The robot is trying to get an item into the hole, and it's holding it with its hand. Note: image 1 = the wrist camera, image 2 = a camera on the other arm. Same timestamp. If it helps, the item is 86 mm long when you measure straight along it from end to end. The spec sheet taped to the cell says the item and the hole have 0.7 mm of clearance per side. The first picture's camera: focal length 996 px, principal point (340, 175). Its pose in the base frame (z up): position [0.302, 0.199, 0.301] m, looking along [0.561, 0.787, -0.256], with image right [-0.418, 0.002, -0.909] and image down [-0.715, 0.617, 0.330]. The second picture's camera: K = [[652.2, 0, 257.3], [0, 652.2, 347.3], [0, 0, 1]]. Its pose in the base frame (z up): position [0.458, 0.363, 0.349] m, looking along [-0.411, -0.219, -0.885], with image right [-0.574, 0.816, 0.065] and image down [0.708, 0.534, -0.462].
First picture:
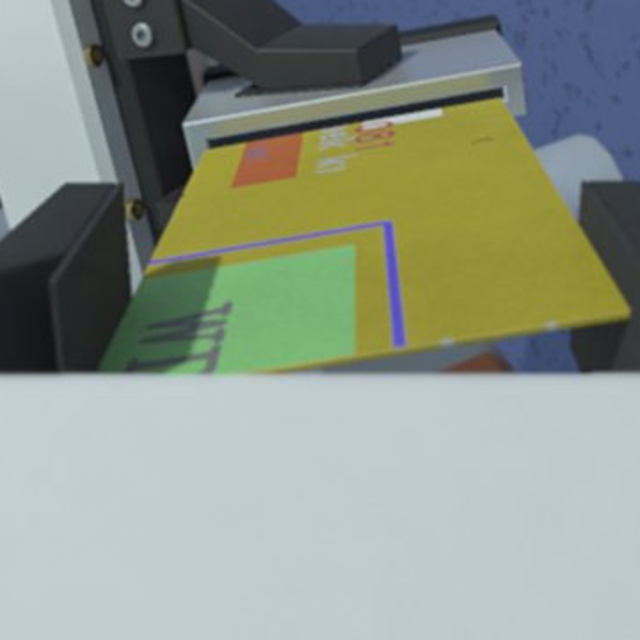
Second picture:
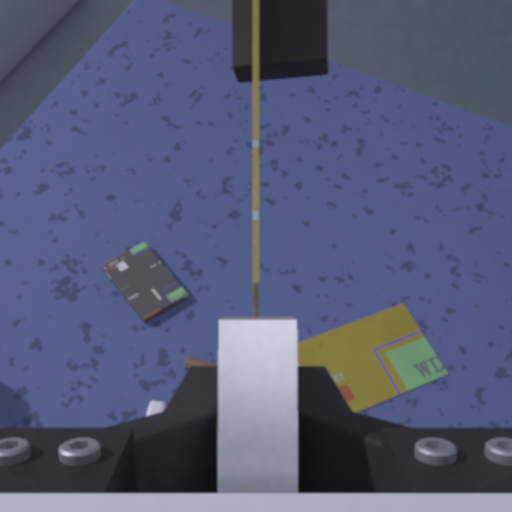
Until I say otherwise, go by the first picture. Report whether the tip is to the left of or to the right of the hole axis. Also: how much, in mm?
Left, 0.6 mm
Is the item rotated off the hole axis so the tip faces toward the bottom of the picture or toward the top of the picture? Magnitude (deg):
0 deg
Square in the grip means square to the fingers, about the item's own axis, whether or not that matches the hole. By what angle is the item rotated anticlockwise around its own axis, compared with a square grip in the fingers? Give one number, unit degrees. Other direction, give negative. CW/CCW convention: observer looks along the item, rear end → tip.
10
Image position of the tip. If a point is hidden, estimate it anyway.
(351, 126)
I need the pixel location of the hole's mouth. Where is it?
(355, 119)
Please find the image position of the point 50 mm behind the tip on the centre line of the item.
(352, 226)
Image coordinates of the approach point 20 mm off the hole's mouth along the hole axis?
(355, 151)
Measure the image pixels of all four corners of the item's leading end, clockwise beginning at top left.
(211, 148), (493, 99), (494, 103), (213, 153)
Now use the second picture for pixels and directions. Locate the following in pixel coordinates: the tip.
(256, 316)
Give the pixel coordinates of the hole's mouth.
(257, 346)
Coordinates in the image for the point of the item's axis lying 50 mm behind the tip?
(256, 47)
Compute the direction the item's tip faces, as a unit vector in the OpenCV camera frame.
[0.00, 0.99, -0.12]
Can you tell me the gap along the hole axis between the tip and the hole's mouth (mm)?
5.2 mm
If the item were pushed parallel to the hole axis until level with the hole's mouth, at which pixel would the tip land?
(256, 345)
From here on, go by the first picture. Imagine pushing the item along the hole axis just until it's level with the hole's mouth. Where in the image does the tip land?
(351, 119)
